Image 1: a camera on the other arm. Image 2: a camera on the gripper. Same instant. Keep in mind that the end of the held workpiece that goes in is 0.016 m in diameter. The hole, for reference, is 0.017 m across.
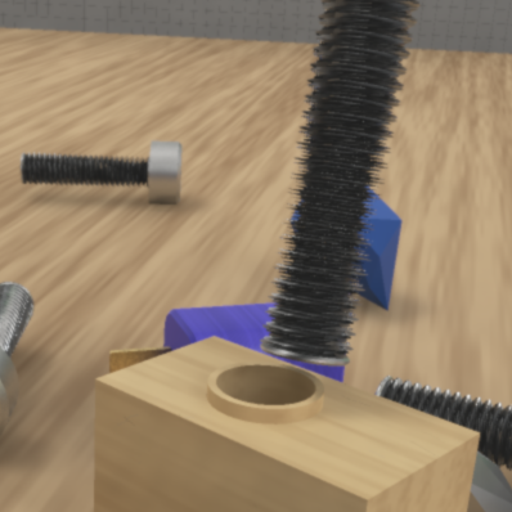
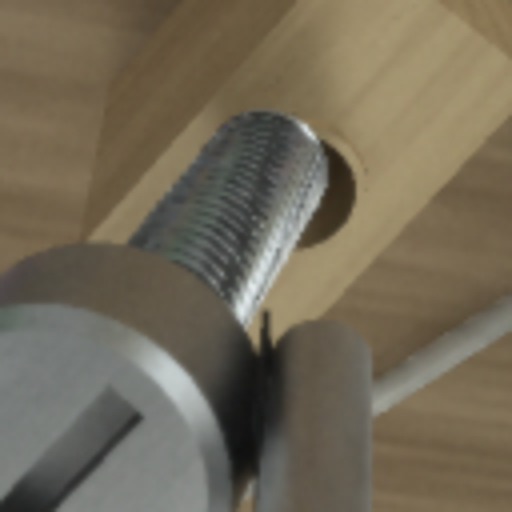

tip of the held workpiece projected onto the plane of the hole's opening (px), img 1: [301, 379]
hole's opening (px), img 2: [291, 192]
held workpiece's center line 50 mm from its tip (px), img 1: [359, 58]
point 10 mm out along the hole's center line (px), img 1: [270, 329]
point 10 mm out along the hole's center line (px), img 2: [293, 229]
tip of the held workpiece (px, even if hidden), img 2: [268, 164]
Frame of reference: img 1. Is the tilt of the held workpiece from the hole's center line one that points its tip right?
no
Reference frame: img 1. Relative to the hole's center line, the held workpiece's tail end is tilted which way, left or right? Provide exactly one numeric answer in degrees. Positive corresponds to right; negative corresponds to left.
+5
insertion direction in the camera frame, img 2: [-0.07, -0.31, 0.95]
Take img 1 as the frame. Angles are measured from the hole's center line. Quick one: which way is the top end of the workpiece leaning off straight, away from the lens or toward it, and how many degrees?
Away from the lens, 14°
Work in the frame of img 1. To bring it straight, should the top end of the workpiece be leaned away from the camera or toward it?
Lean it 14 degrees toward the camera.
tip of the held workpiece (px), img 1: [304, 356]
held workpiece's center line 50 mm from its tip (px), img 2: [152, 334]
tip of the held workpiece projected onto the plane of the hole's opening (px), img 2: [268, 149]
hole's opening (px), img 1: [265, 384]
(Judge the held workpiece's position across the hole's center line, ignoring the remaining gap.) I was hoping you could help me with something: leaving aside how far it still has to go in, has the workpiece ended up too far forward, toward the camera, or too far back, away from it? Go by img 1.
back
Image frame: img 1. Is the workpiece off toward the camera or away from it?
away
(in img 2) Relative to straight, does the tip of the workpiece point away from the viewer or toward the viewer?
away
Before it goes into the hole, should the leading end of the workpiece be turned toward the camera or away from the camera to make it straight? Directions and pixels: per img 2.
toward
